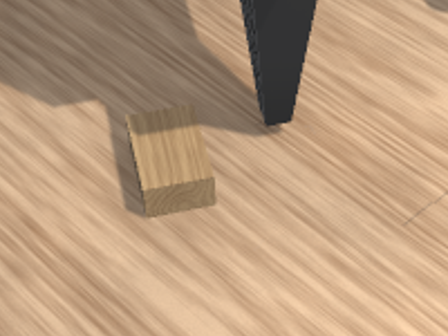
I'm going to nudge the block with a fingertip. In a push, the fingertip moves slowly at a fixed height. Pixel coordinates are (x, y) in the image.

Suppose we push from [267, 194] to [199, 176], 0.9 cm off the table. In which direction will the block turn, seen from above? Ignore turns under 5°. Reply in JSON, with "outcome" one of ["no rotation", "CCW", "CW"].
{"outcome": "CW"}
